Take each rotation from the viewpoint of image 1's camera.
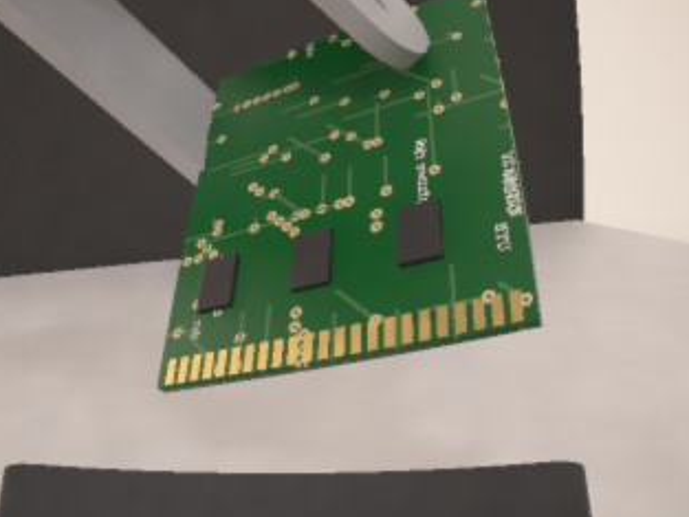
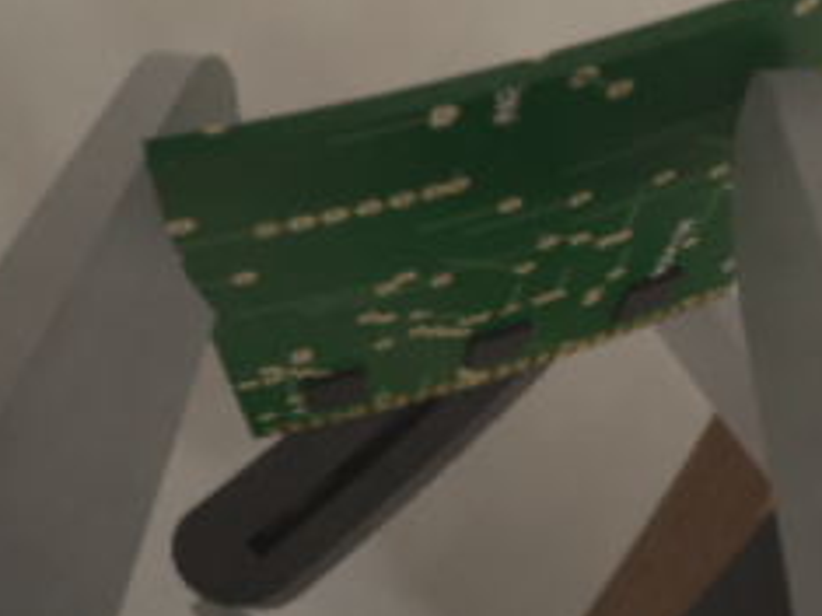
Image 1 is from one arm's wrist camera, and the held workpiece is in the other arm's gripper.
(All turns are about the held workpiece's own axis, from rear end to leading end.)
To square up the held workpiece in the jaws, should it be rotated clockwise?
No
